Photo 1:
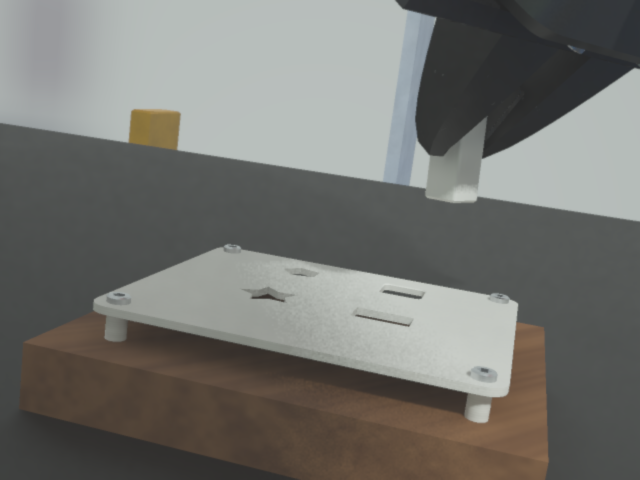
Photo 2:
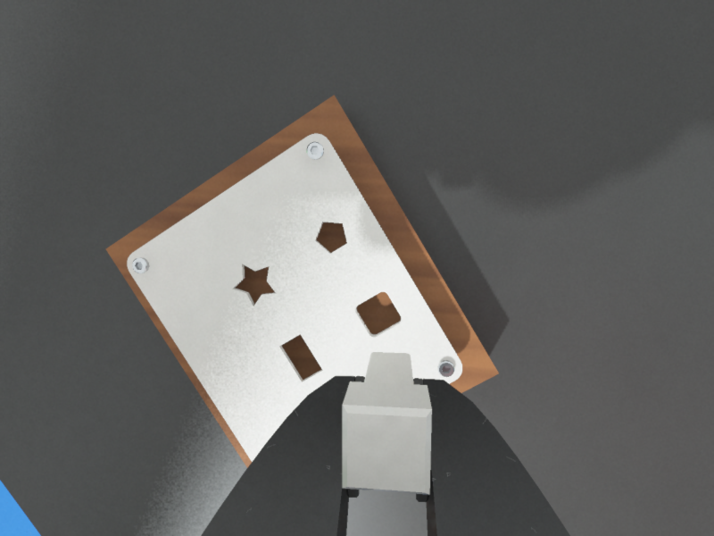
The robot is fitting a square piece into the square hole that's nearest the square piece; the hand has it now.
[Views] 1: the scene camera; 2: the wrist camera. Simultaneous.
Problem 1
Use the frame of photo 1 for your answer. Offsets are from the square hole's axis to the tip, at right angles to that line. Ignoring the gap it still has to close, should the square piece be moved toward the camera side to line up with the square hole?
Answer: No
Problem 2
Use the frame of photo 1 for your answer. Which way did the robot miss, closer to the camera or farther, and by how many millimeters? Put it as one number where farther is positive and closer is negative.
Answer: -1.9 mm
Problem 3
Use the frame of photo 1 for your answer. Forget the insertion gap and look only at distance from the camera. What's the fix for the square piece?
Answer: Move it away from the camera.
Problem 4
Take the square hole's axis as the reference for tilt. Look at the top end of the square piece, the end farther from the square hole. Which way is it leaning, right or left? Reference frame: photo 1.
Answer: Left
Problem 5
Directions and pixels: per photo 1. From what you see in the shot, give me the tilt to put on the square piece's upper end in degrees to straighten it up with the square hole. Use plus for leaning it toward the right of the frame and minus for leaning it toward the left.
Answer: 2.2°
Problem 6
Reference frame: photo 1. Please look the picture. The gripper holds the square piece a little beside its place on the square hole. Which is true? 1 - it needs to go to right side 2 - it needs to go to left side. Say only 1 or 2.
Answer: 2
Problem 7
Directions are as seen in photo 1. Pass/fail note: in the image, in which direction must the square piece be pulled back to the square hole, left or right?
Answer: Left
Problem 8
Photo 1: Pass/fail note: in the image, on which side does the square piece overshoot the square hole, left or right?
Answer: Right
